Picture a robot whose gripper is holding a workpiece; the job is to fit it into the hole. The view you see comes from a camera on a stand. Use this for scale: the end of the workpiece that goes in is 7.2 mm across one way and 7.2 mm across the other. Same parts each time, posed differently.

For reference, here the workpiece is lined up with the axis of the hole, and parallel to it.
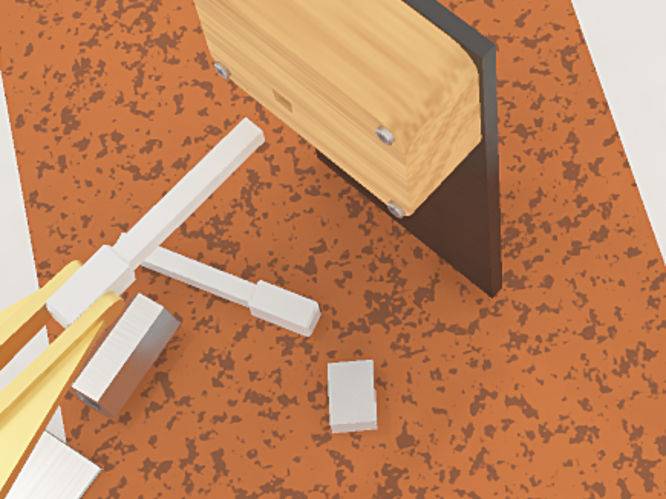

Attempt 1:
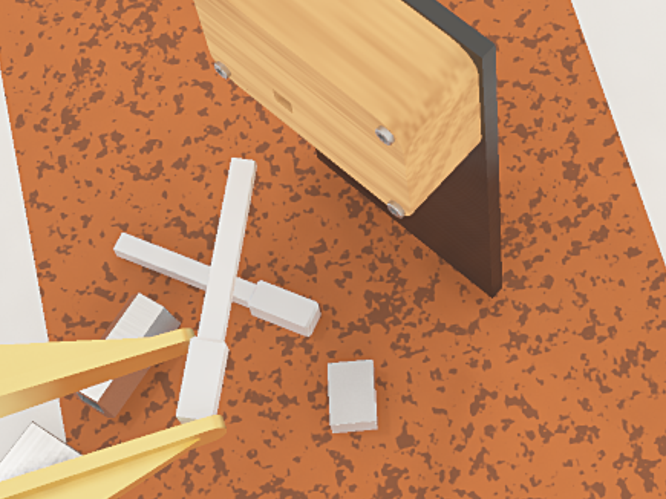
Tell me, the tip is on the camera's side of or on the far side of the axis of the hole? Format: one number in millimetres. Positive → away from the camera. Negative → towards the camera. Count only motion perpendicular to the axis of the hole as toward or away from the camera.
10.5
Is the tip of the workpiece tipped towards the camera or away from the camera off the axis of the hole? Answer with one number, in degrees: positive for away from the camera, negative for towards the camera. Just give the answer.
4.5
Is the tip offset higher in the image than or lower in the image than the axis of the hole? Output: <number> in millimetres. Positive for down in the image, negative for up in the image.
4.7
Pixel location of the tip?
(244, 162)
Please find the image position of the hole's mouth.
(283, 101)
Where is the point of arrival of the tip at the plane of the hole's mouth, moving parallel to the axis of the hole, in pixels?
(287, 119)

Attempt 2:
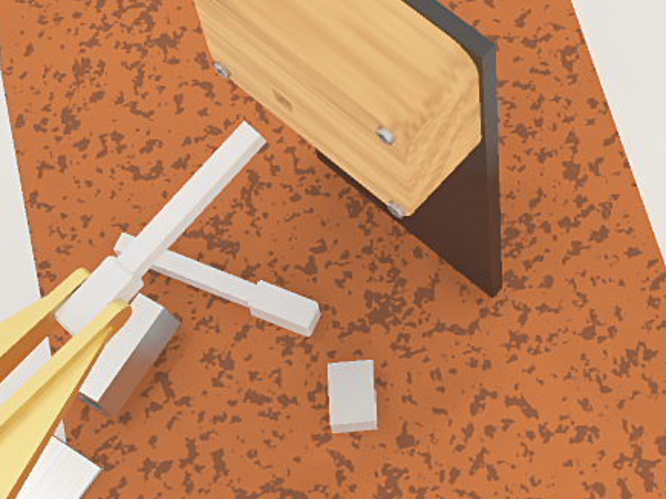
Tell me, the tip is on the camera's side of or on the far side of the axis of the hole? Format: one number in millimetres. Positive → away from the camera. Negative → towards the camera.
1.1
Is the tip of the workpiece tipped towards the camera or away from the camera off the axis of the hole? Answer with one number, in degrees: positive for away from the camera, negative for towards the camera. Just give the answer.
-13.3
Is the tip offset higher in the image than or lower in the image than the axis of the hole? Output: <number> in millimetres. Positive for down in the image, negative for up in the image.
0.5
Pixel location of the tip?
(255, 131)
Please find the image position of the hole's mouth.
(283, 101)
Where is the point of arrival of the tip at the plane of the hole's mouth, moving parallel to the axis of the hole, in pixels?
(283, 103)

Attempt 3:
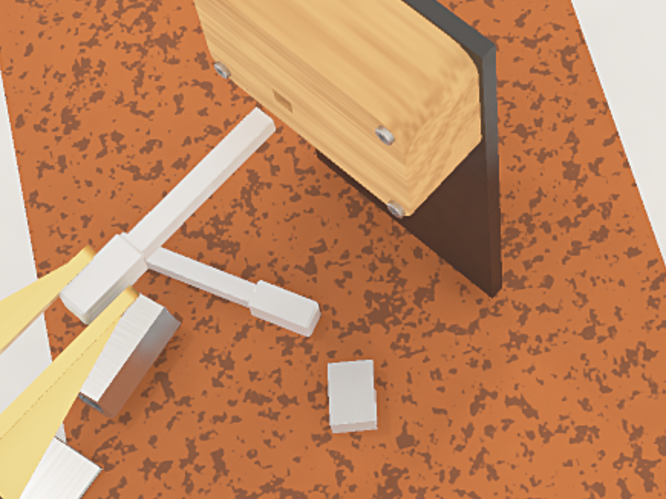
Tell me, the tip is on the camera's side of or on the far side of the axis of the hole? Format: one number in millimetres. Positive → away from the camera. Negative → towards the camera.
0.1
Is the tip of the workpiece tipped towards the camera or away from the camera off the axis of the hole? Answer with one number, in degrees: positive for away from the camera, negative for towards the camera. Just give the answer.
0.2
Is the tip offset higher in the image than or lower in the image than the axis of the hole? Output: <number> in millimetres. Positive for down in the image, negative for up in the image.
0.0
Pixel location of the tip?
(265, 118)
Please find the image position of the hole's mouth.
(283, 101)
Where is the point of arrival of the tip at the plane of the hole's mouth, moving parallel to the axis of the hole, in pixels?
(283, 101)

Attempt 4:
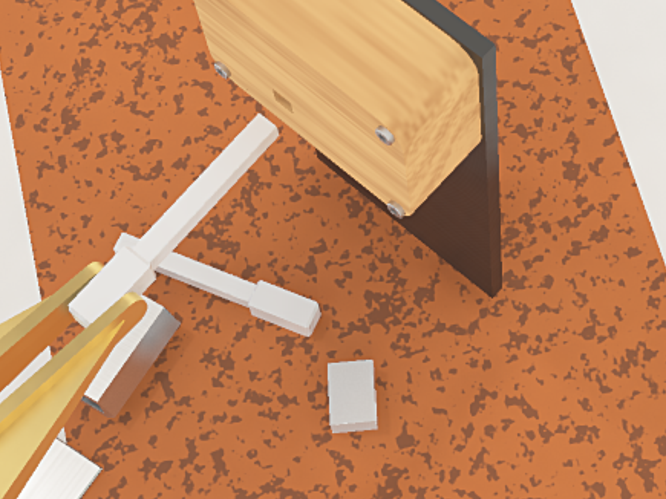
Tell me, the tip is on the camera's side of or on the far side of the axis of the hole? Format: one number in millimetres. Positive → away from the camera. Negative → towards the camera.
-0.2
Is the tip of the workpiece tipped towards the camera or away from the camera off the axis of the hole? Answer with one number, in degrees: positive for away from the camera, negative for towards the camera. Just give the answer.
-0.8
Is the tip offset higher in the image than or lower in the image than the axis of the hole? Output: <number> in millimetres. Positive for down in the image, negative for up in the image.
1.9
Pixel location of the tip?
(268, 124)
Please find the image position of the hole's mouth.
(283, 101)
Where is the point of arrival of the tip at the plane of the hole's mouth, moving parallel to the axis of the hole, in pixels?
(287, 105)

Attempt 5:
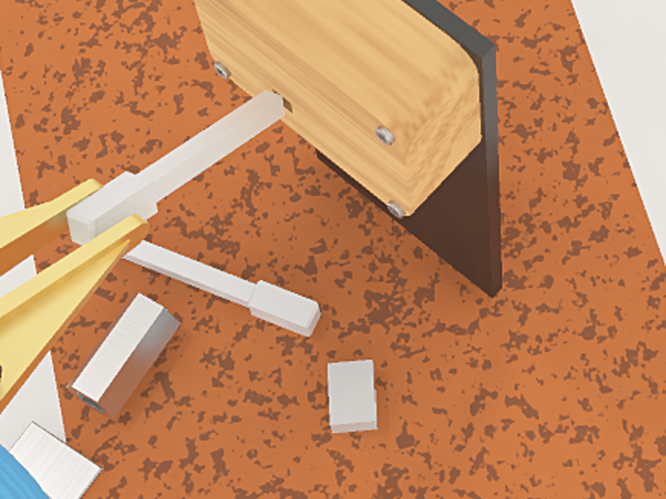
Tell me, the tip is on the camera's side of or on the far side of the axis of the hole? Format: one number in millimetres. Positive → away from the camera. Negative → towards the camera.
0.5
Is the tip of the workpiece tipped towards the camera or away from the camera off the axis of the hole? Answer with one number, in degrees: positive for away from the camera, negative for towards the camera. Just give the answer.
23.1
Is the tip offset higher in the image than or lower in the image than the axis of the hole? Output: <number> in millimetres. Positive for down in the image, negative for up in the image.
-1.4
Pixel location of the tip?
(274, 103)
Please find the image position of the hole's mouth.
(283, 101)
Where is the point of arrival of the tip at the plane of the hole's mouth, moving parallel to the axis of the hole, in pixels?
(279, 98)

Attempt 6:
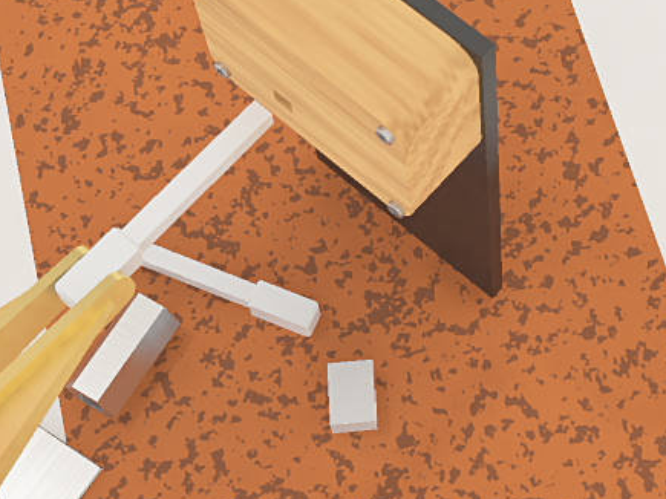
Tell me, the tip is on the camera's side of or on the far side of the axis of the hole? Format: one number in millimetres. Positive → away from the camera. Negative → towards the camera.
-4.4
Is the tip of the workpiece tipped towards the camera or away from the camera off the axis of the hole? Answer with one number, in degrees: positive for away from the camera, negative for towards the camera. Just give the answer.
0.0
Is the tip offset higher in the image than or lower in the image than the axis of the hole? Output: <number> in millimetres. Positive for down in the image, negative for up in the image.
-1.8
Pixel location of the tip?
(264, 111)
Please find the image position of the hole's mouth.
(283, 101)
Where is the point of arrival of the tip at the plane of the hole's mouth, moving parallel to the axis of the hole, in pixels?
(281, 94)

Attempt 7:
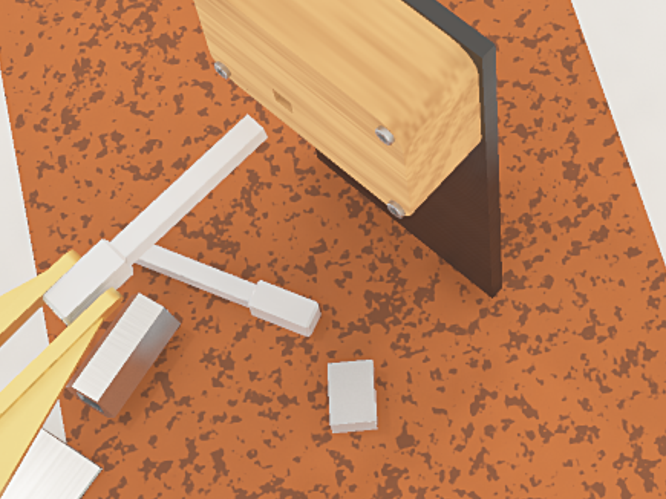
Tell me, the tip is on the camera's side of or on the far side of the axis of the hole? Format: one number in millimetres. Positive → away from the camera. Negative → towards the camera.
0.0
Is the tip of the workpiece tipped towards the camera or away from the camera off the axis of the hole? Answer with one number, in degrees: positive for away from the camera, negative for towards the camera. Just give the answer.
-4.8
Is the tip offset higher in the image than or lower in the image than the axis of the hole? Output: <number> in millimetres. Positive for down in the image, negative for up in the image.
-0.1
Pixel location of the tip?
(257, 126)
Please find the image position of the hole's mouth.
(283, 101)
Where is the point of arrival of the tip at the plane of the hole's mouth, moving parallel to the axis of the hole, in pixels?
(282, 101)
